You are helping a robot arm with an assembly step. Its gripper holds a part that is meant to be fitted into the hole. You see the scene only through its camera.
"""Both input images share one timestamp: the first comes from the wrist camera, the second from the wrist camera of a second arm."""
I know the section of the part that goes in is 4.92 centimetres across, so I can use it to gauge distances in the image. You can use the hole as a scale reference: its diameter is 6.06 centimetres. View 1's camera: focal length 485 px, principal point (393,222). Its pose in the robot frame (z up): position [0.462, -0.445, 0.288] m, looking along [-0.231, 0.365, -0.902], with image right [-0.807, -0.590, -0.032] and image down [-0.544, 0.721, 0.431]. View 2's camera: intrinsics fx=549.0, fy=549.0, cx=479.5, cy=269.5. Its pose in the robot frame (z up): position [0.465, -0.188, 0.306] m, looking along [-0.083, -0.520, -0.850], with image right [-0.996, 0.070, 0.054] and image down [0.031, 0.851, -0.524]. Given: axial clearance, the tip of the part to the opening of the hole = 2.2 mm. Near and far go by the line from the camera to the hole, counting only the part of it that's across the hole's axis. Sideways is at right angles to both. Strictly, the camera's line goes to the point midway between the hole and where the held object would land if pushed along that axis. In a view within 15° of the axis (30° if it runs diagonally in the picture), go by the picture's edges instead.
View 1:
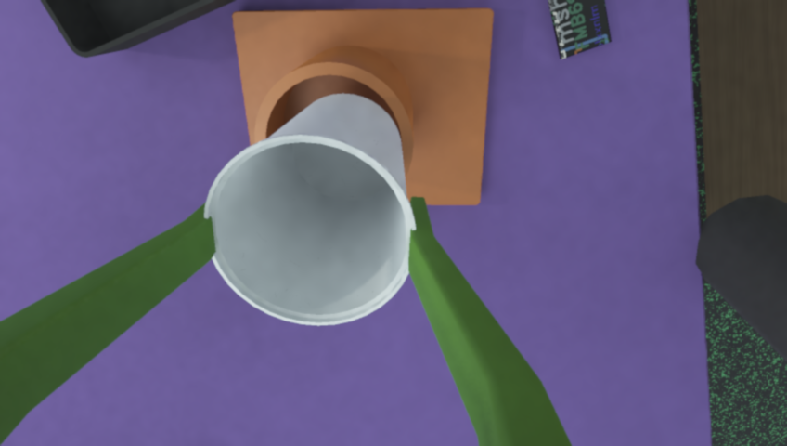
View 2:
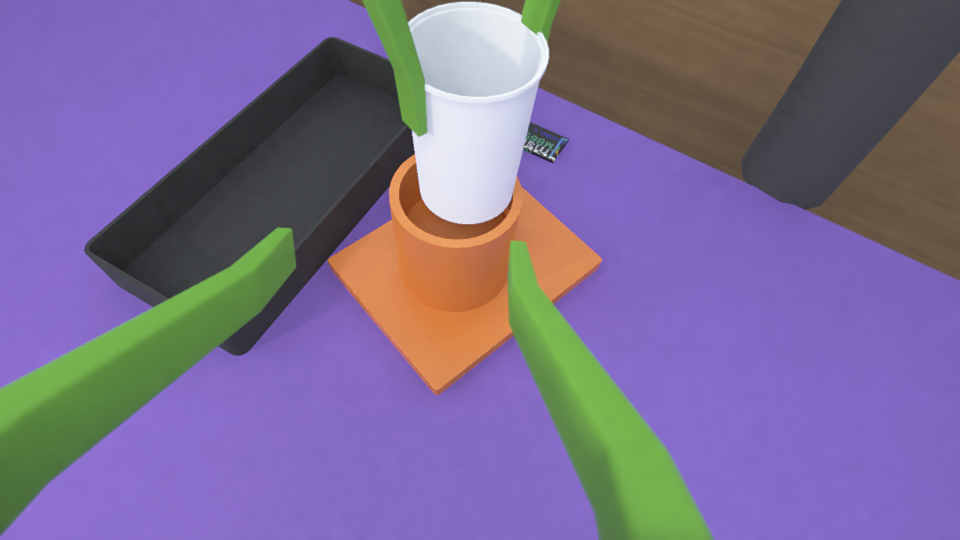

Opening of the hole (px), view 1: (333,145)
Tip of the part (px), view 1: (346,150)
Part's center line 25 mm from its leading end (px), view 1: (338,168)
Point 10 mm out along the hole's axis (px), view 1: (330,152)
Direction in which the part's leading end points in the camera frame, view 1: [0.03, -0.43, 0.90]
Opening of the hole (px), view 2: (456,192)
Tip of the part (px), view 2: (466,186)
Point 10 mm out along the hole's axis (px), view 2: (456,180)
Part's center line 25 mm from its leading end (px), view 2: (468,153)
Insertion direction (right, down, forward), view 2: [-0.05, 0.52, 0.85]
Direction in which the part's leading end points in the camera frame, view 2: [-0.05, 0.52, 0.85]
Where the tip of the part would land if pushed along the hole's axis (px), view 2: (466,189)
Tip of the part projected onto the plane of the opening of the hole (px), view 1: (346,148)

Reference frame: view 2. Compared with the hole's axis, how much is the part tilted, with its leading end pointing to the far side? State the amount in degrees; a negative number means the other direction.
0

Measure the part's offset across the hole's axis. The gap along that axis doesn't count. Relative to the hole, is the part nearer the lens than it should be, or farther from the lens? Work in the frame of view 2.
Farther

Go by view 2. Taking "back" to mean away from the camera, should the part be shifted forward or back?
forward
